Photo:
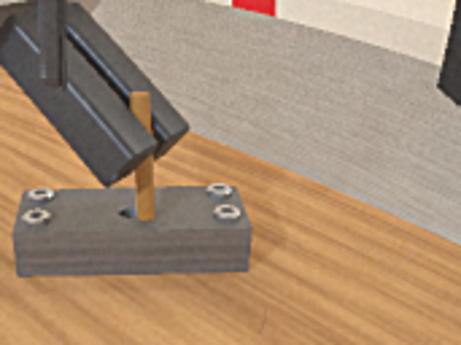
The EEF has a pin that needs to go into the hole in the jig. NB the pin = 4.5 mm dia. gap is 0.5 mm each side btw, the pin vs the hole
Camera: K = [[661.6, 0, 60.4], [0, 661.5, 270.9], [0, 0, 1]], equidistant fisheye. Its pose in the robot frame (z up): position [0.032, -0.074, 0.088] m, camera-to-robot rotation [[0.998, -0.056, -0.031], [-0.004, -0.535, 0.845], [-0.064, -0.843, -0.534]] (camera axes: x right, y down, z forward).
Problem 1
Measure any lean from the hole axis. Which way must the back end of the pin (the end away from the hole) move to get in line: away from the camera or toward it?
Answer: Toward it

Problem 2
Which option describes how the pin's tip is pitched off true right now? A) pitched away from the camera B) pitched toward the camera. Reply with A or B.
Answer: B

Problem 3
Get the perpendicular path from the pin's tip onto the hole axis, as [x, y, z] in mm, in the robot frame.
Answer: [-3.5, 4.6, 0.0]

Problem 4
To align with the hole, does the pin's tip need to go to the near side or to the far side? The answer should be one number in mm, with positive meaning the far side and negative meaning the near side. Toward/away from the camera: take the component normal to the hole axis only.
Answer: 4

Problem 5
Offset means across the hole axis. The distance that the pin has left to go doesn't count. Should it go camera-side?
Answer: No.

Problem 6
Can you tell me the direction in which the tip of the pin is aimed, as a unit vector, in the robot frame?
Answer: [0.03, -0.11, -0.99]

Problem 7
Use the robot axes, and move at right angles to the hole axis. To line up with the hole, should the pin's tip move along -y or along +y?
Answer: +y

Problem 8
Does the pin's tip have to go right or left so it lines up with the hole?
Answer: Left

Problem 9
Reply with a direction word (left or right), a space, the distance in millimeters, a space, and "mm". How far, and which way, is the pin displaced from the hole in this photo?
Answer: right 4 mm

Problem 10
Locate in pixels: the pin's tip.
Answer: (146,218)

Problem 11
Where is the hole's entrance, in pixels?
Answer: (130,211)

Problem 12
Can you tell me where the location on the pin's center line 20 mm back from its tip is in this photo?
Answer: (142,138)

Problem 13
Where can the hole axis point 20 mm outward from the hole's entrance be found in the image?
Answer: (128,136)

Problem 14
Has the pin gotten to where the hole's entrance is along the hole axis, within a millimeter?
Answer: Yes

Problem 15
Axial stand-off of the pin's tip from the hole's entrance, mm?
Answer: 0 mm

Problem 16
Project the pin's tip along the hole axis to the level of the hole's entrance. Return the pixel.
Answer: (146,219)

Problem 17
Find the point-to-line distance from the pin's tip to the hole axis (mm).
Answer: 6
